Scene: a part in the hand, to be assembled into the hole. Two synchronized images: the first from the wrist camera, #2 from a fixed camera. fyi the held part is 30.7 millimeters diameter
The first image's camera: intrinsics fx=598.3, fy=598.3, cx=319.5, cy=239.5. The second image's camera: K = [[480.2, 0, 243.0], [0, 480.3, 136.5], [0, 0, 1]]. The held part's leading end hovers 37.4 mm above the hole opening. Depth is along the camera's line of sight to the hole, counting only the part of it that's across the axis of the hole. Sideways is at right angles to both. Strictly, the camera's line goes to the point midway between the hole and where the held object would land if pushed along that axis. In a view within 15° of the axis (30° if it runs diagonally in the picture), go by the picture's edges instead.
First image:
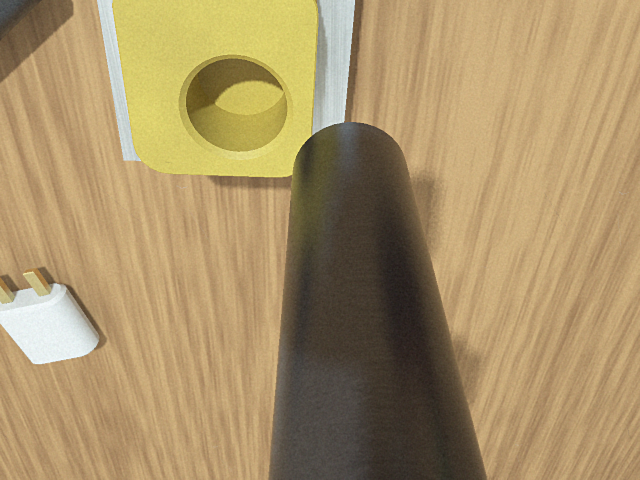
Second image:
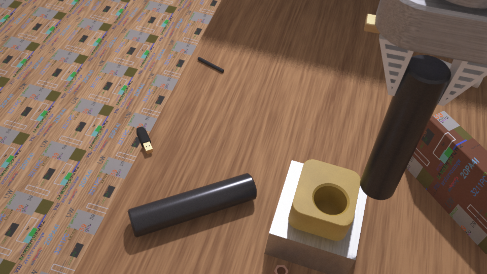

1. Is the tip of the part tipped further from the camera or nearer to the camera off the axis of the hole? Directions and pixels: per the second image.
nearer
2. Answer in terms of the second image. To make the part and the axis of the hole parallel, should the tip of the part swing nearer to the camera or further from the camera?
further
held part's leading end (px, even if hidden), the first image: (349, 172)
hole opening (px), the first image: (236, 110)
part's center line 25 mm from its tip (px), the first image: (353, 222)
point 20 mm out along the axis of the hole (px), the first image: (231, 140)
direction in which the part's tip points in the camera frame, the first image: [0.00, -0.57, 0.82]
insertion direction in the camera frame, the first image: [-0.03, -0.62, 0.79]
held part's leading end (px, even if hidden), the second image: (376, 186)
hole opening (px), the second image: (330, 199)
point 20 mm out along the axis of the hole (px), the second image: (335, 187)
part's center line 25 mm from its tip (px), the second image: (384, 169)
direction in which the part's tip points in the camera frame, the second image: [-0.05, 0.67, 0.74]
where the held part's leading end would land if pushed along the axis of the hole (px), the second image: (365, 208)
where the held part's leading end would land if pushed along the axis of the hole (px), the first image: (341, 110)
